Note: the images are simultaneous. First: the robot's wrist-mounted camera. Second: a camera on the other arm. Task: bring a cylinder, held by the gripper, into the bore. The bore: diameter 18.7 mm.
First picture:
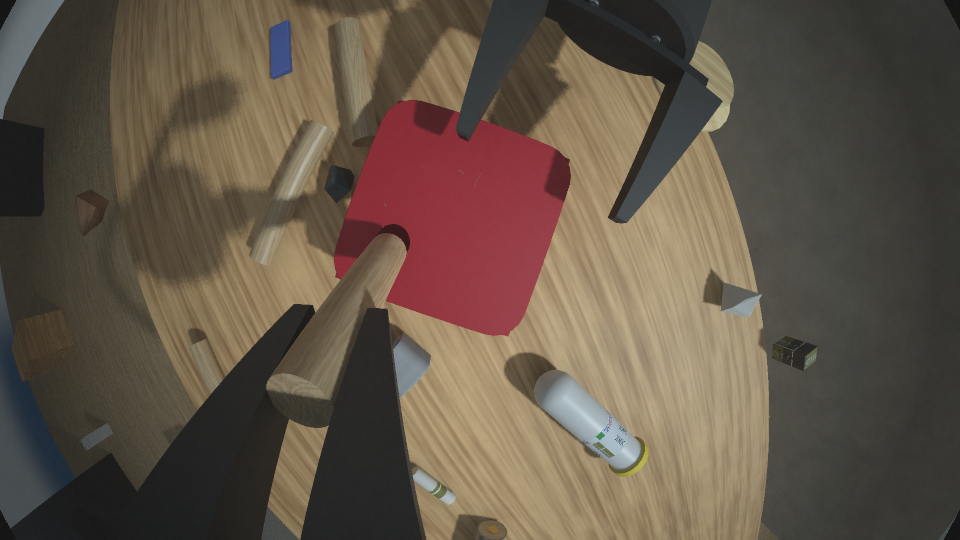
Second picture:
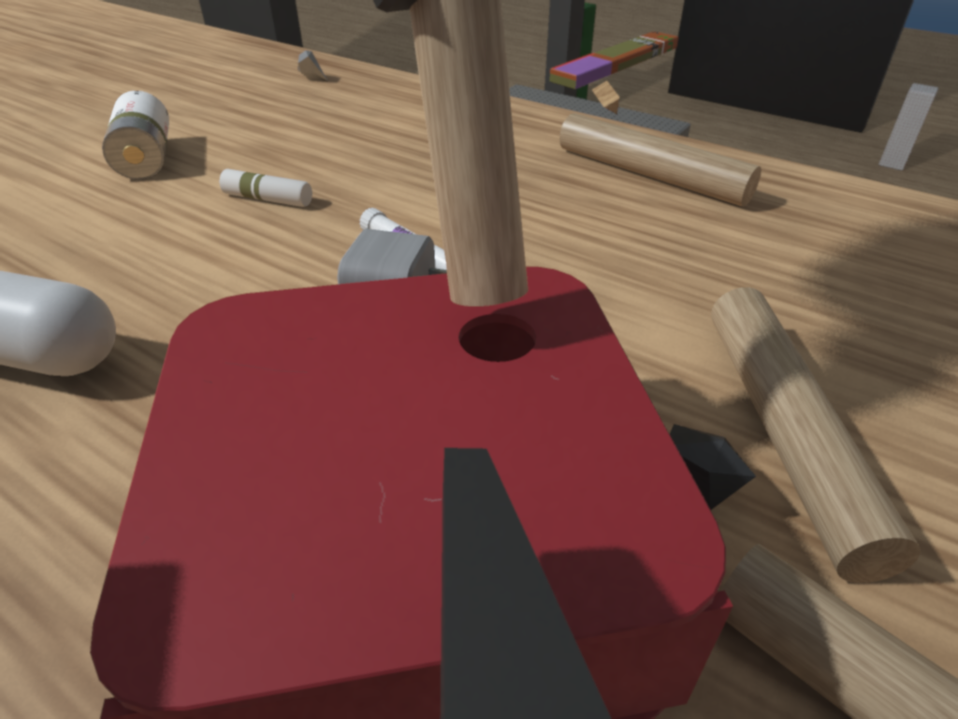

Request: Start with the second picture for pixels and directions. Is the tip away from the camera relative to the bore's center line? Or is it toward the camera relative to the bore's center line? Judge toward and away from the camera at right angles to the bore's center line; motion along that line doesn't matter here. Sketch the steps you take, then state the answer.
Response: Tip at (489, 293), bore at (497, 336)
Gap along the axis ≈ 10.0 mm
Pushed straight in, it lands at (488, 327)
Its miss has a component of 9.4 px away from the camera
Scale that way ≈ 2.54 px/mm
Offset = 9.4 / 2.54 = 3.7 mm
=> away

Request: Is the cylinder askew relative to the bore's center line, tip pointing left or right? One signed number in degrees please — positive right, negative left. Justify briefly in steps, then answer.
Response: Tip at (489, 293)
50 mm back along its center line: (461, 60)
If it were straight, that would be at (491, 69)
The difference has a component of 32.2 px left
At about 5.12 px/mm, that's 32.2 / 5.12 = 6.3 mm
Its back end leans asin(6.3 / 50) = 7° that way, so its tip points right
=> 7

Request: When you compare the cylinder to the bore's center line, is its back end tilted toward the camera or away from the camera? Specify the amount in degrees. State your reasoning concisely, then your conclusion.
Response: If it were straight, the cylinder would be seen about 55° from end-on
It's seen about 73° from end-on
Its back end leans 73 - 55 = 18° away from the camera, so its tip points toward the camera
=> away, 18 degrees
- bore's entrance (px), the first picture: (391, 242)
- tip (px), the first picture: (387, 251)
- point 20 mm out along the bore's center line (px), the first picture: (383, 242)
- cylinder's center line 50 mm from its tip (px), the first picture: (355, 303)
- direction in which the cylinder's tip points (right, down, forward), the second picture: [0.12, 0.91, 0.39]
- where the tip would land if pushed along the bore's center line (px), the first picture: (391, 250)
